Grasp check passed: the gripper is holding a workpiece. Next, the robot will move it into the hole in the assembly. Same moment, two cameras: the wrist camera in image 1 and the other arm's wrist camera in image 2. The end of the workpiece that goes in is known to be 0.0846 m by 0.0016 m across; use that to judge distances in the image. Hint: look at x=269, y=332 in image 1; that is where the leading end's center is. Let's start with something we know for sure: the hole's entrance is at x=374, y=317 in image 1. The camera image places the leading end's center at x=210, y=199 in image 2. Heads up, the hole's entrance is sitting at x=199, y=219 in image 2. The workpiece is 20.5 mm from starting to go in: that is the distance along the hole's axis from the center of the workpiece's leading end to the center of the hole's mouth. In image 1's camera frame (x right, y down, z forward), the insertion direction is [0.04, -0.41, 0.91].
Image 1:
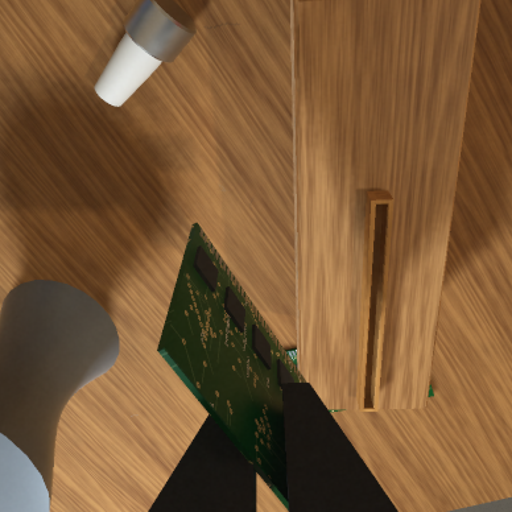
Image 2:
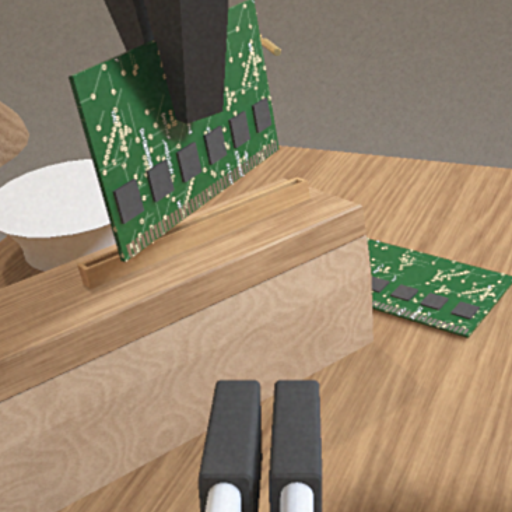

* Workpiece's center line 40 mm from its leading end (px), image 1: x=273, y=452
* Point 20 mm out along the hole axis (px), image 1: x=389, y=359
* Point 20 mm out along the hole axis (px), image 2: x=187, y=165
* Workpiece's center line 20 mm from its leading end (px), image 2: x=195, y=134
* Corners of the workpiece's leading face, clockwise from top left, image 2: x=125, y=258, x=272, y=151, x=276, y=151, x=130, y=259
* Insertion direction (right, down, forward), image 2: [0.14, 0.86, 0.49]
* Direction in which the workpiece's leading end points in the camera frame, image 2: [0.14, 0.86, 0.49]
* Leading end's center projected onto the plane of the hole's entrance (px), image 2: x=223, y=260
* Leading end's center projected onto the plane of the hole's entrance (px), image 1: x=268, y=291

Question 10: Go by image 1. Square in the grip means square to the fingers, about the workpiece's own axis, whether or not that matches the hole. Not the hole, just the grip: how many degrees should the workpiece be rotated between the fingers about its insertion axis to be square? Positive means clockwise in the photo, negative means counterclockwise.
26°

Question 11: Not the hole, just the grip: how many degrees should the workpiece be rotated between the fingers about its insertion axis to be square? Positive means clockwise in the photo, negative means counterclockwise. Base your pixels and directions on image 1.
26°

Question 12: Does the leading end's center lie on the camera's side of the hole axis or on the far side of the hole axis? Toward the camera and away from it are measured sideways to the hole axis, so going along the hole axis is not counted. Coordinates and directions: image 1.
Camera's side

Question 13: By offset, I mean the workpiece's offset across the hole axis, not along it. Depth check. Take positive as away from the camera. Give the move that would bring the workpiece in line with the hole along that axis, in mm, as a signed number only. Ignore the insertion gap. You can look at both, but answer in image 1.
+18.0

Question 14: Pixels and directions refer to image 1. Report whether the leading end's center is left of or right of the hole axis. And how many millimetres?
Left, 33.8 mm

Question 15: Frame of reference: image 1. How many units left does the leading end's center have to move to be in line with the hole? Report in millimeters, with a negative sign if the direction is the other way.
-33.8

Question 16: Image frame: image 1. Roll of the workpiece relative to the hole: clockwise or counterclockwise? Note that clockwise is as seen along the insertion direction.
Counterclockwise

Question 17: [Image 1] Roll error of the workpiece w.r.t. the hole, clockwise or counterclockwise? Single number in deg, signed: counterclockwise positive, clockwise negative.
26

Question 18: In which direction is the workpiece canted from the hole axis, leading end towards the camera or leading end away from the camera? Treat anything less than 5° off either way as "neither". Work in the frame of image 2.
neither
